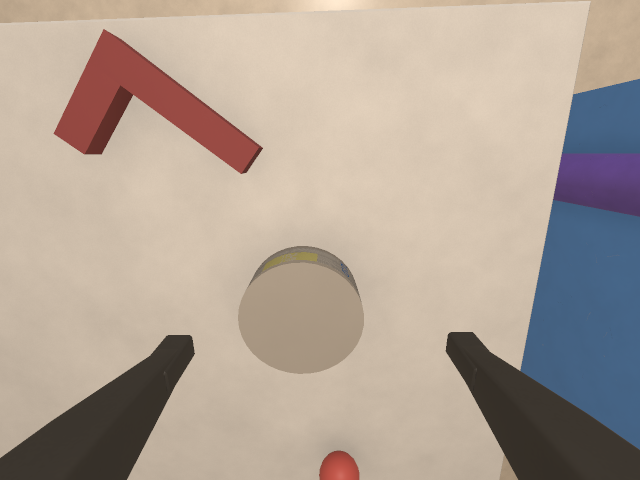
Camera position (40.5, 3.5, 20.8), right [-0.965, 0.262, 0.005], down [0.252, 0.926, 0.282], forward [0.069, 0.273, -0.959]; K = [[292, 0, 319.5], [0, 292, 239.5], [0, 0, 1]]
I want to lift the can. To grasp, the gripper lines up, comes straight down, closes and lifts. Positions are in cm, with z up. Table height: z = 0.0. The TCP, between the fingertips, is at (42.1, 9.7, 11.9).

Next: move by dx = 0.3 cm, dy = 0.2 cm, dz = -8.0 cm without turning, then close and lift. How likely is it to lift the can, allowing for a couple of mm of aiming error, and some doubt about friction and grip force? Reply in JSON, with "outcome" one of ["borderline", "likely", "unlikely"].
{"outcome": "unlikely"}

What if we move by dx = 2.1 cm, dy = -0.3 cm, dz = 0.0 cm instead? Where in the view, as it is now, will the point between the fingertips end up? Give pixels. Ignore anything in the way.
(262, 350)

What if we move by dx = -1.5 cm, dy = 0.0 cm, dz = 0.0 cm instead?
(360, 334)

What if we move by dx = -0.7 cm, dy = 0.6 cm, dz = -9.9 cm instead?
(331, 259)

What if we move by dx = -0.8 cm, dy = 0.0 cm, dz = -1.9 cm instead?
(338, 310)
